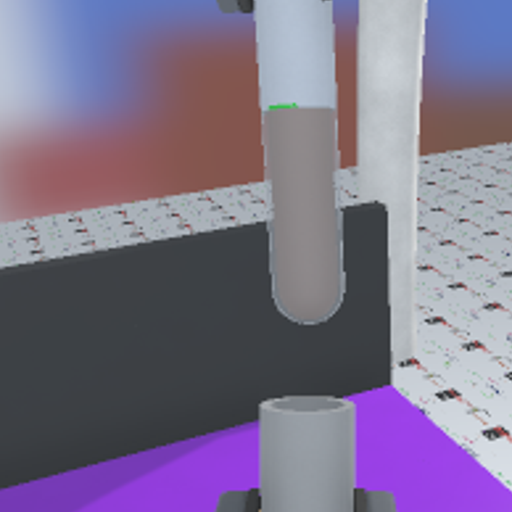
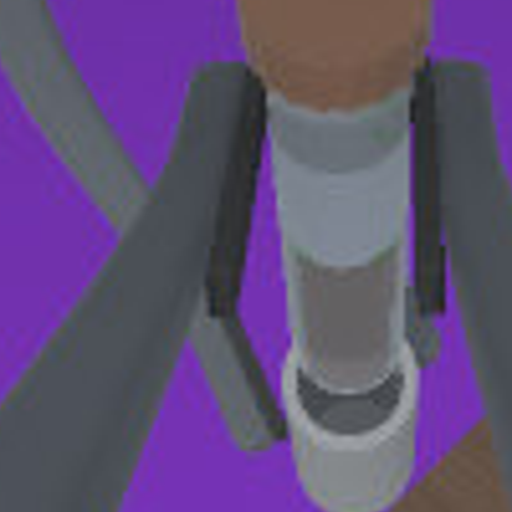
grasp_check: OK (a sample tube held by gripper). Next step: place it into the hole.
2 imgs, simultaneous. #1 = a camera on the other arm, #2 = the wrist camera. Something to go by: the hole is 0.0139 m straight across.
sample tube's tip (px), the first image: [310, 323]
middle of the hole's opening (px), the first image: [307, 404]
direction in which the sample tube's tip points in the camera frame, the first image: [0.05, 0.98, 0.19]
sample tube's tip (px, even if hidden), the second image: [348, 355]
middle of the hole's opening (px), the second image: [350, 379]
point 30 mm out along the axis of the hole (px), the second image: [344, 301]
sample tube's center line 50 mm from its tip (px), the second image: [341, 147]
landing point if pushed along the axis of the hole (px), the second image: [351, 391]
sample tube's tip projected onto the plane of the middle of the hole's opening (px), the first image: [310, 403]
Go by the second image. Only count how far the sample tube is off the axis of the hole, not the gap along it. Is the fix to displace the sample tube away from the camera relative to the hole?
Yes
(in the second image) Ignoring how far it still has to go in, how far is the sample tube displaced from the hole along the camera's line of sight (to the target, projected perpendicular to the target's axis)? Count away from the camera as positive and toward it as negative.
-1.5 mm
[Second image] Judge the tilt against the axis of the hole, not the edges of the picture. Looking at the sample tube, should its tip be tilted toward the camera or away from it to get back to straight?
away
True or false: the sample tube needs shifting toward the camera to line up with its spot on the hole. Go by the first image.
True
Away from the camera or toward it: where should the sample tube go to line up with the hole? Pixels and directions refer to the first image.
Toward it
